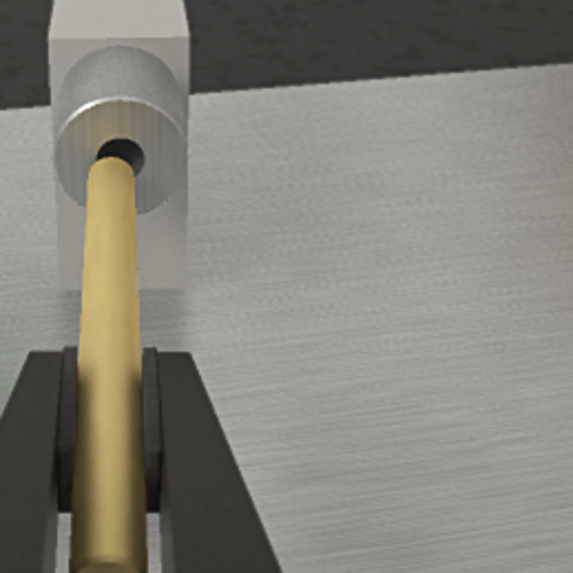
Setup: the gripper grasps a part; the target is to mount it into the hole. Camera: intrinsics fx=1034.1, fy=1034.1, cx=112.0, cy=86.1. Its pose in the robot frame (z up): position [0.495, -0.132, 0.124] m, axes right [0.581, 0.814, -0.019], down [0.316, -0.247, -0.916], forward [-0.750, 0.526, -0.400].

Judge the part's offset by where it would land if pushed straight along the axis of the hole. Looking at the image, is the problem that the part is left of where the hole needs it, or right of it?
It's left of it.
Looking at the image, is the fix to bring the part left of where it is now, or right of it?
The fix is to bring it right.
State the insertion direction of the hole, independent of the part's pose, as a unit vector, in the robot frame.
[-0.81, 0.58, 0.00]
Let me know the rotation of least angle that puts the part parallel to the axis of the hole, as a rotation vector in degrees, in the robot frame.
[0, 0, 0]
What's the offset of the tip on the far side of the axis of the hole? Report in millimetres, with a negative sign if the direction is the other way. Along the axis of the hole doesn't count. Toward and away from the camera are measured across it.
1.8
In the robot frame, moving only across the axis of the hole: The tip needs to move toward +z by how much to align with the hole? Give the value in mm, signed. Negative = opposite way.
1.8
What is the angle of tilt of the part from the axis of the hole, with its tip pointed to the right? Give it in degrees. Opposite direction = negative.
0
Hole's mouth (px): [120, 159]
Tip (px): [111, 176]
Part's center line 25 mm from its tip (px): [110, 275]
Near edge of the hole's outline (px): [120, 137]
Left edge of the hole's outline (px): [96, 159]
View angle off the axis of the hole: 28 degrees
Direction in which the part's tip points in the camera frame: [0.00, -0.40, 0.92]
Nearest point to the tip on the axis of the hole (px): [120, 165]
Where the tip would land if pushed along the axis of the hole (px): [111, 171]
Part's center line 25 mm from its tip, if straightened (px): [110, 275]
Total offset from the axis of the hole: 2.3 mm
